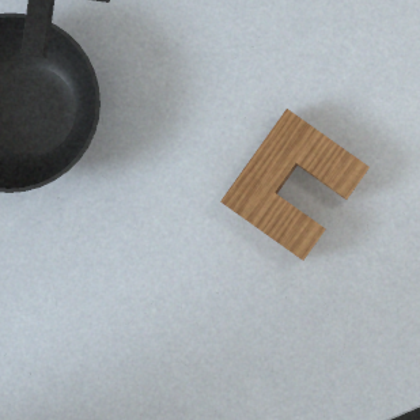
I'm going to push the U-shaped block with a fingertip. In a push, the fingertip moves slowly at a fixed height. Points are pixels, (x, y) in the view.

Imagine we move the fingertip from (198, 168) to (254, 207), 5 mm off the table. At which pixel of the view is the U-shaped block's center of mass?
(291, 182)

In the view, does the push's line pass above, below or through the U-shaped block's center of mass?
Below it

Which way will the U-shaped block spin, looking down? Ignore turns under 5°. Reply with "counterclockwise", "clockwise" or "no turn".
counterclockwise
